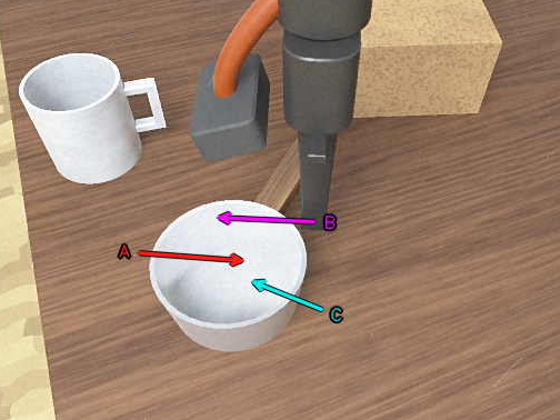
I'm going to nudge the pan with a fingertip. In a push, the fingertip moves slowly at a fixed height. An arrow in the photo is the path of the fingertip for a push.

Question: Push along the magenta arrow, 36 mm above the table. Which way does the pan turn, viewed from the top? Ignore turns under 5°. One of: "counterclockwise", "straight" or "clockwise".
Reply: counterclockwise
